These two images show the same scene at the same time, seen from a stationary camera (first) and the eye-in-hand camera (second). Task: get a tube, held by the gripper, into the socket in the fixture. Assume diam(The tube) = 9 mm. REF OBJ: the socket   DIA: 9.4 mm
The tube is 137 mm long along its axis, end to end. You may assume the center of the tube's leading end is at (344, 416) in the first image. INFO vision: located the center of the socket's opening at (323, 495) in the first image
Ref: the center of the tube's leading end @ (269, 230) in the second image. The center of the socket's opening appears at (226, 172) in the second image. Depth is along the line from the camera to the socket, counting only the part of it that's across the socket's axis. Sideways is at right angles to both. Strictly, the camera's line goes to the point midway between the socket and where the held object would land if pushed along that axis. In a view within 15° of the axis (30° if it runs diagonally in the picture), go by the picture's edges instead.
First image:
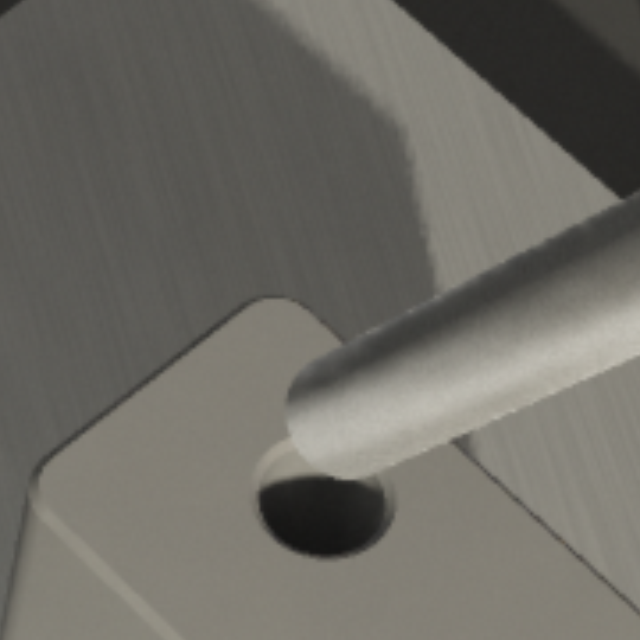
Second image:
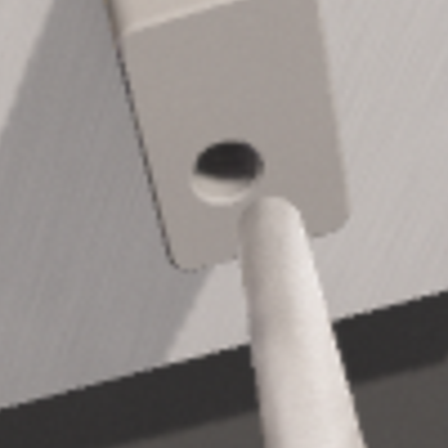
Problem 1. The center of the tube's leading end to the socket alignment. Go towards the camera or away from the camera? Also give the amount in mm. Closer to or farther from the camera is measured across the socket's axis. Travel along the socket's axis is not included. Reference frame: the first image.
4 mm away

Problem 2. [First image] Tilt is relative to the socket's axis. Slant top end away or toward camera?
away

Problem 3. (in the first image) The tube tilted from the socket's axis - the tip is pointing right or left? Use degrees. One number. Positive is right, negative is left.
-22

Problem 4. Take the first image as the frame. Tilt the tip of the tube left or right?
Right

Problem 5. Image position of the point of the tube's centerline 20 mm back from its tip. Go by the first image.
(488, 346)

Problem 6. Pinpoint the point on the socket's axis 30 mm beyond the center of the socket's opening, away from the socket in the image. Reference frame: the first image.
(394, 280)

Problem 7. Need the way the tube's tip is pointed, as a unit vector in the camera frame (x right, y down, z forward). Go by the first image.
[-0.27, 0.15, 0.95]

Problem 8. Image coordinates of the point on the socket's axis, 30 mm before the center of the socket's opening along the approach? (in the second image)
(263, 302)

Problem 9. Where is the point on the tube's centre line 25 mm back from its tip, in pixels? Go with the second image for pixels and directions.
(279, 279)

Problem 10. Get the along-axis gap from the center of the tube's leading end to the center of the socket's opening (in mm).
17

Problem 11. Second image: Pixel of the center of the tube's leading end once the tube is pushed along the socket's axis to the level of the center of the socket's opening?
(247, 157)

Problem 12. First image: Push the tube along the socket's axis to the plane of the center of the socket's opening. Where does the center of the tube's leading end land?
(305, 534)
